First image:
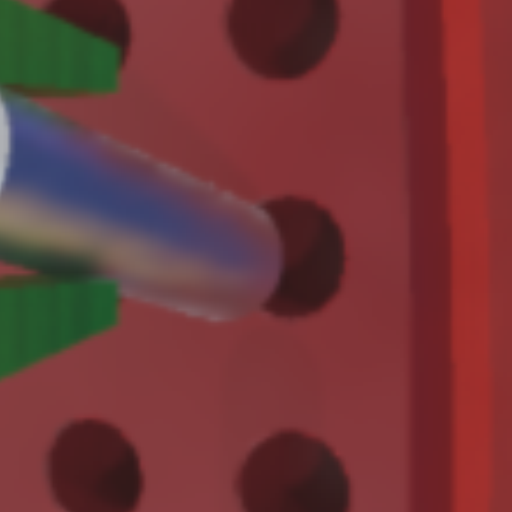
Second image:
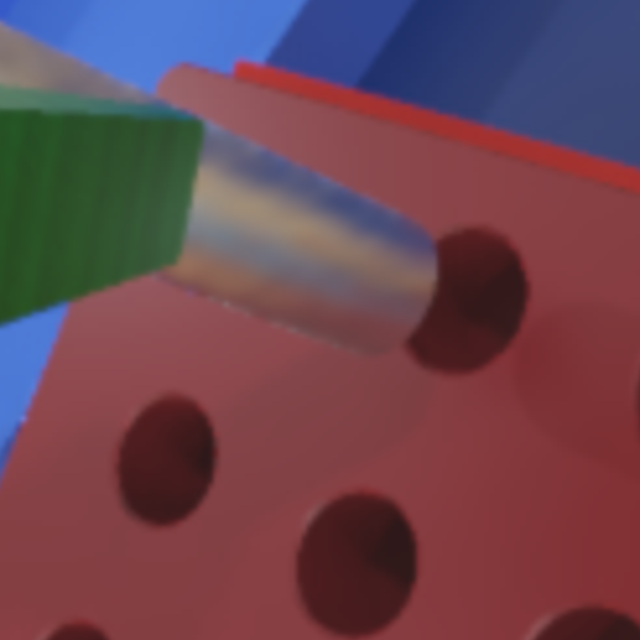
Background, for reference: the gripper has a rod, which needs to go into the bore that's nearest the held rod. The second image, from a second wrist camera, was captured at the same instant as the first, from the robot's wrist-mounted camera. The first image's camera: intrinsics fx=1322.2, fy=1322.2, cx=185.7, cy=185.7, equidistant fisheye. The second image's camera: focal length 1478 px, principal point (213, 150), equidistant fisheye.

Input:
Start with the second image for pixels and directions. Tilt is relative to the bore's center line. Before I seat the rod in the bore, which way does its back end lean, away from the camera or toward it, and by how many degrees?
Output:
Away from the camera, by 11.9 degrees.
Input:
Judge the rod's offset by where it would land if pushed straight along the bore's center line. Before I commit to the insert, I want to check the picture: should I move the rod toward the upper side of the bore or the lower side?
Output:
Move it toward the upper side in the picture.
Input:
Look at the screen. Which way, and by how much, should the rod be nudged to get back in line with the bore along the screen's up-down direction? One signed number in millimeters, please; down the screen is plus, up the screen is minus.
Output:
-1.7 mm
